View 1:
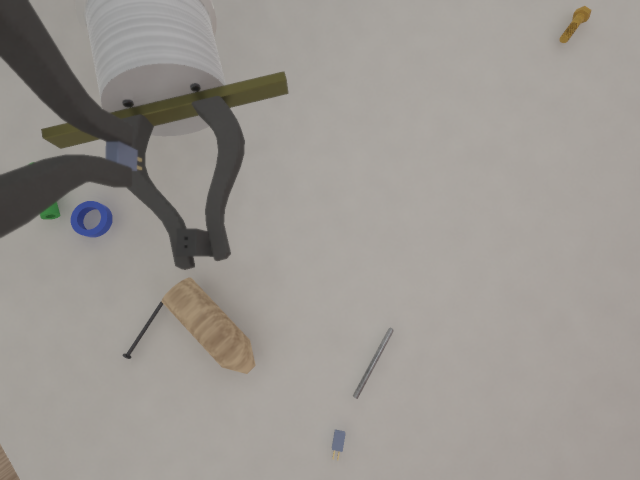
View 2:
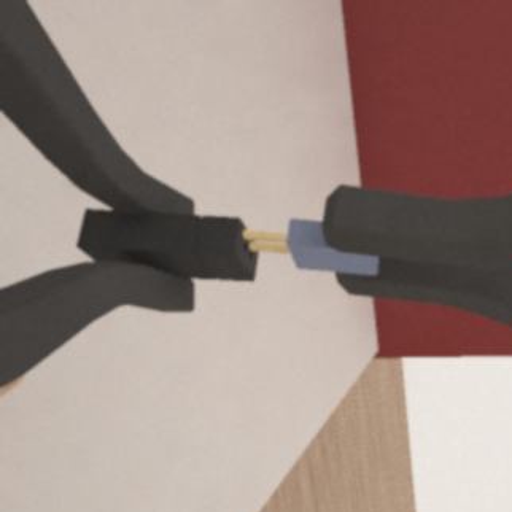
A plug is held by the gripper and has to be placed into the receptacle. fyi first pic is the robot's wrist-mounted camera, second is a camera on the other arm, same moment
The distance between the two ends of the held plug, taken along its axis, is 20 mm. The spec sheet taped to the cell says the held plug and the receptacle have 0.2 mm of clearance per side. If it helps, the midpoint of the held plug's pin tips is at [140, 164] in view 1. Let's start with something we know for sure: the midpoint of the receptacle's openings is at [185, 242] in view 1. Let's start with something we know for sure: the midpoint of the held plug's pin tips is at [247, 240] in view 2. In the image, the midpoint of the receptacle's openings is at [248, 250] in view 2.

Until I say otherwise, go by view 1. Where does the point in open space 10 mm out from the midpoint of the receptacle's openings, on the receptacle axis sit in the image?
[176, 241]
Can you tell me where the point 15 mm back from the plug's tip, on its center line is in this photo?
[119, 155]
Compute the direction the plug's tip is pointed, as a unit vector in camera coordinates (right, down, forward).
[0.00, -0.01, 1.00]
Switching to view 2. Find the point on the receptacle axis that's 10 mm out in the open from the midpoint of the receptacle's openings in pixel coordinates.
[296, 253]
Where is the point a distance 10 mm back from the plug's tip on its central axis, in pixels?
[314, 246]
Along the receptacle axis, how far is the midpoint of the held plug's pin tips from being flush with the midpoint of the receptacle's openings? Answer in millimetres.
12 mm
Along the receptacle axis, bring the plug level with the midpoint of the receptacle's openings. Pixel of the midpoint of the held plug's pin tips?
[166, 236]
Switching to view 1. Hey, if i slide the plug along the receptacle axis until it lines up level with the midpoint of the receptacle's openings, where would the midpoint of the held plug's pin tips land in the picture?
[154, 171]
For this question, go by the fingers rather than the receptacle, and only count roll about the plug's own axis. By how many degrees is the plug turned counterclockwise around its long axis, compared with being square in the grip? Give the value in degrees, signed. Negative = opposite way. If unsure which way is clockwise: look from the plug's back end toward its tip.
-0.1
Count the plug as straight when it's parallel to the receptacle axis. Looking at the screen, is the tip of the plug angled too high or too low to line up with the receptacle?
Too high
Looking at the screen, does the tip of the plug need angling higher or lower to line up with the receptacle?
Lower
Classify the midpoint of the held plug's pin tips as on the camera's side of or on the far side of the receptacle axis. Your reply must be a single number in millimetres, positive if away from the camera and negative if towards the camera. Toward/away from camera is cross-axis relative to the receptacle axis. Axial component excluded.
+24
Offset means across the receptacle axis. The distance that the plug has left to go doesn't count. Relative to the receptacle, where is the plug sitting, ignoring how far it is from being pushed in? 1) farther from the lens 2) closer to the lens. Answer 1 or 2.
1
